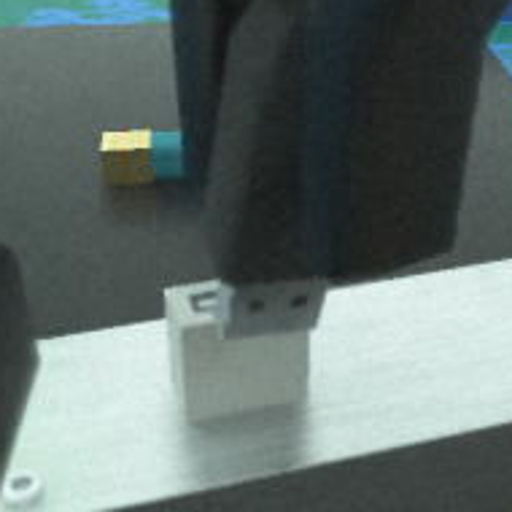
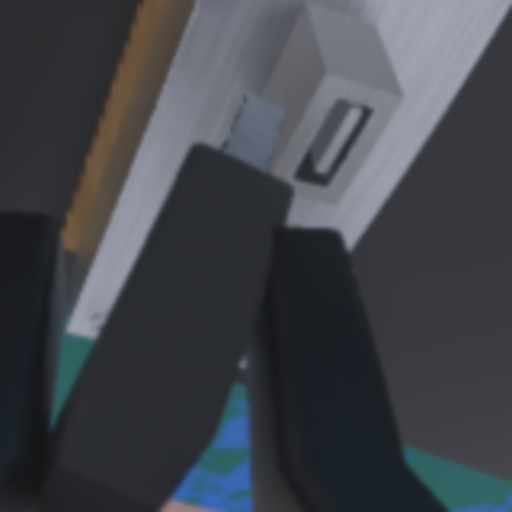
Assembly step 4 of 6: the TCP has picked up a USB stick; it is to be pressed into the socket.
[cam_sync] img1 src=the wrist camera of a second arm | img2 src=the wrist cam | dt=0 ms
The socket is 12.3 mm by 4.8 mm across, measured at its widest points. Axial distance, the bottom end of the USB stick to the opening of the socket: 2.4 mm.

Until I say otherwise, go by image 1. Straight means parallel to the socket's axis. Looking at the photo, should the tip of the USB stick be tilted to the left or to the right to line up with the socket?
To the right.

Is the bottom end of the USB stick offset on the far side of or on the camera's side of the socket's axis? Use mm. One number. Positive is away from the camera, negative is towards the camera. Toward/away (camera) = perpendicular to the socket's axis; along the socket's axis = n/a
-10

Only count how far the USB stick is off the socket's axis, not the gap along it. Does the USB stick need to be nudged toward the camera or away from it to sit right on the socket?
Away from it

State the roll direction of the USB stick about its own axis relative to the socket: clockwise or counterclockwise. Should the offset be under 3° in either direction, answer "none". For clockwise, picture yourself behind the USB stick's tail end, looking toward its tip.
none

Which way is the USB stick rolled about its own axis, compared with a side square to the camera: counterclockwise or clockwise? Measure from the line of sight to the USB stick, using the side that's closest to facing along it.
counterclockwise

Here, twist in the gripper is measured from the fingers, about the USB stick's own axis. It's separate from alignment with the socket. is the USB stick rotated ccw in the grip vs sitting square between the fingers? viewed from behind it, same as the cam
no

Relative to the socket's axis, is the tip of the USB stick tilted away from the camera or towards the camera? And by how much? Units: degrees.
away, 15°

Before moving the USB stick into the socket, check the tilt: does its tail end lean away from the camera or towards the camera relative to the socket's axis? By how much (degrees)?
towards, 15°
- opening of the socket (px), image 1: (236, 296)
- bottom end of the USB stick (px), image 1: (264, 321)
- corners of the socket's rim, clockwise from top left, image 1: (185, 295), (275, 280), (286, 298), (194, 314)
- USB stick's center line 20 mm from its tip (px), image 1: (294, 196)
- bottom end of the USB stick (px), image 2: (246, 140)
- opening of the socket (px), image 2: (332, 144)
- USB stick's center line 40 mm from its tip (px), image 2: (105, 475)
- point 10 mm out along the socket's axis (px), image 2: (346, 208)
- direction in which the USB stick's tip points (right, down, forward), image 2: [0.38, -0.62, 0.69]
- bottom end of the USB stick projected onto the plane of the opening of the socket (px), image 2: (245, 126)
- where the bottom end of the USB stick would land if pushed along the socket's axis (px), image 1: (264, 338)
